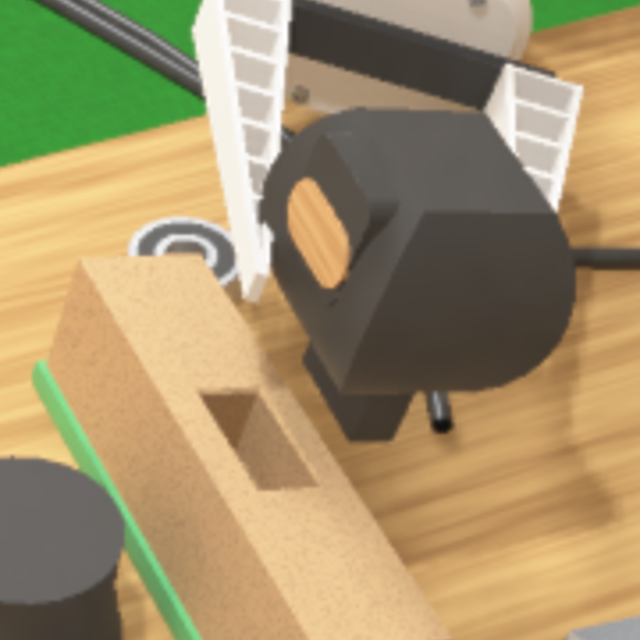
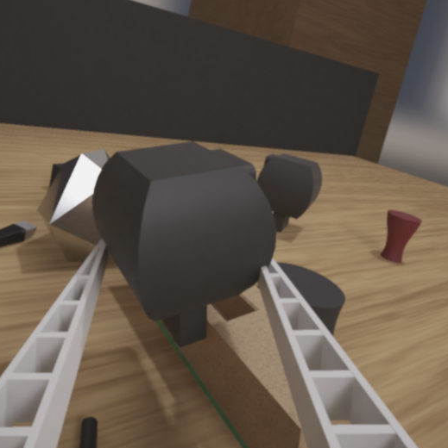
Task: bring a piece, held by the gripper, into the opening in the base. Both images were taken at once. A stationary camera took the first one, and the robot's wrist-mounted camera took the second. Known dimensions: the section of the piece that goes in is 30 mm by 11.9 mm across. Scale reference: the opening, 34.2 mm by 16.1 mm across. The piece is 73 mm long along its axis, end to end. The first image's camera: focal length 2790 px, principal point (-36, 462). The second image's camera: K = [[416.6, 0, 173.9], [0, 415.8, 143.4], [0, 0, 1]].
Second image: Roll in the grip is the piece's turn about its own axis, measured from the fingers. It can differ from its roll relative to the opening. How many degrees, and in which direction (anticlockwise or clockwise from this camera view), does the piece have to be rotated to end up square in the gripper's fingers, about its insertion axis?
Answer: 25°, clockwise

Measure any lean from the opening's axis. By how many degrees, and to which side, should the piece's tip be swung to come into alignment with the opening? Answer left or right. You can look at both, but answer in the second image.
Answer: 2 degrees, left

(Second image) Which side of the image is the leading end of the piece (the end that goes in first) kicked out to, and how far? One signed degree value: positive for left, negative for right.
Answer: -2°

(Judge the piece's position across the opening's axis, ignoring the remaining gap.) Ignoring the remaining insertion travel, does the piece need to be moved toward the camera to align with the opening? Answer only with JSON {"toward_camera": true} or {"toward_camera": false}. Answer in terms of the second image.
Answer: {"toward_camera": false}

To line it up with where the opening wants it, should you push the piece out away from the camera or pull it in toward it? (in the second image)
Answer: Push out

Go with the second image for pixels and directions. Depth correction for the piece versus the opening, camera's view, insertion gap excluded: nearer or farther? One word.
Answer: farther

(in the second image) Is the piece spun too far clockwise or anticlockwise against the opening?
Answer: clockwise

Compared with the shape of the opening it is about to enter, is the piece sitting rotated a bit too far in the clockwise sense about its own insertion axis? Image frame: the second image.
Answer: Yes

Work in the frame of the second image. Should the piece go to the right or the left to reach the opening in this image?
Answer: The right
